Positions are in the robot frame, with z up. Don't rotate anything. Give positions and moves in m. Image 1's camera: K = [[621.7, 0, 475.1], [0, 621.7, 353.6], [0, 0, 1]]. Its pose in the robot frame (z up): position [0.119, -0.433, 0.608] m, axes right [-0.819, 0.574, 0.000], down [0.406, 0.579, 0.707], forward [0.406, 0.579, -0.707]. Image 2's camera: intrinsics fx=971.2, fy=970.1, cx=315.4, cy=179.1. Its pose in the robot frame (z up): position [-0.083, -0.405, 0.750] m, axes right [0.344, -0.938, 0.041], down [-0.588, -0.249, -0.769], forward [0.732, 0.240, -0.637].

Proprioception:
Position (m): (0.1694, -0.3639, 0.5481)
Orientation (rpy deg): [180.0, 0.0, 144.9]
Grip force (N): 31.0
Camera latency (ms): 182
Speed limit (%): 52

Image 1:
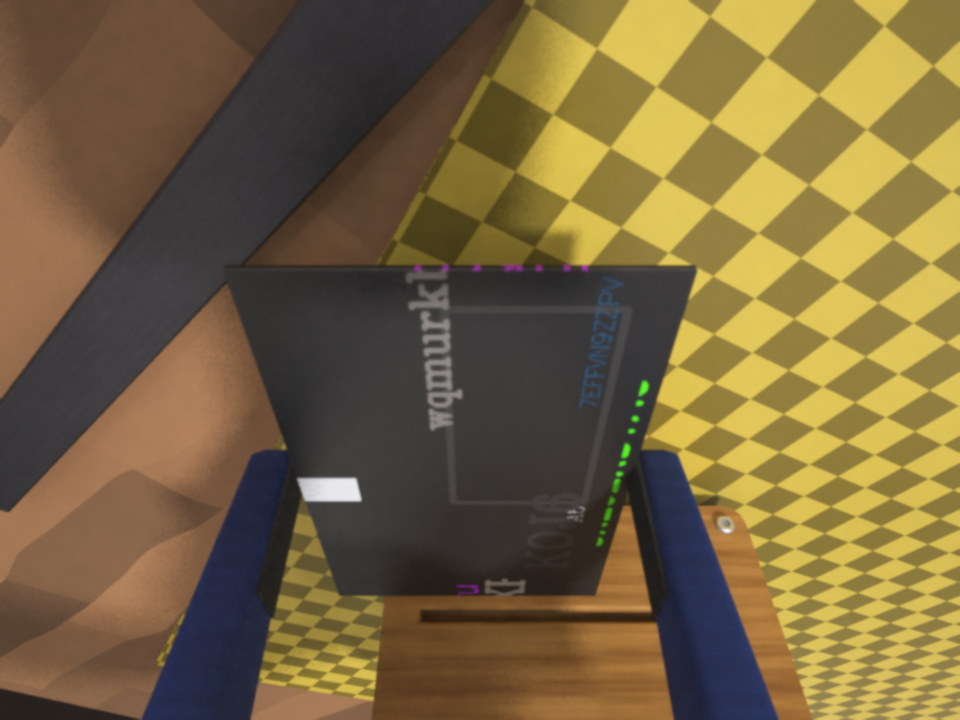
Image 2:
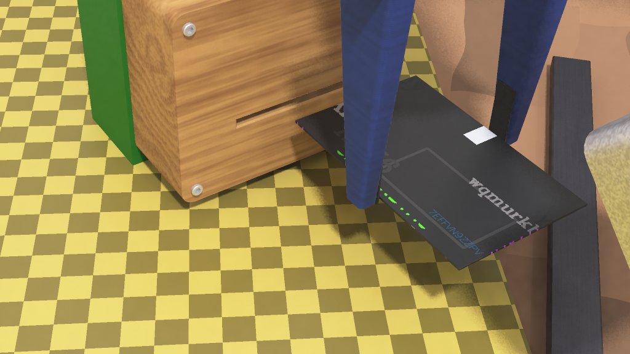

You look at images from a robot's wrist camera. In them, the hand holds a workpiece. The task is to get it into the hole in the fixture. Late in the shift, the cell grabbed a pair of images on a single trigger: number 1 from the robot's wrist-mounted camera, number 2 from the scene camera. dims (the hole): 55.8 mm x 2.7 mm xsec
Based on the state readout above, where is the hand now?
(0.1694, -0.3639, 0.5481)
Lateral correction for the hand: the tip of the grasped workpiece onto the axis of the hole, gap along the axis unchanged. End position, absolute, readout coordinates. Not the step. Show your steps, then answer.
Now at (0.1694, -0.3639, 0.5481)
Move by (-0.0142, 0.0100, 0.0010)
x: 0.1694 - 0.0142 = 0.1552
y: -0.3639 + 0.0100 = -0.3539
z: 0.5481 + 0.0010 = 0.5491
So: (0.1552, -0.3539, 0.5491)
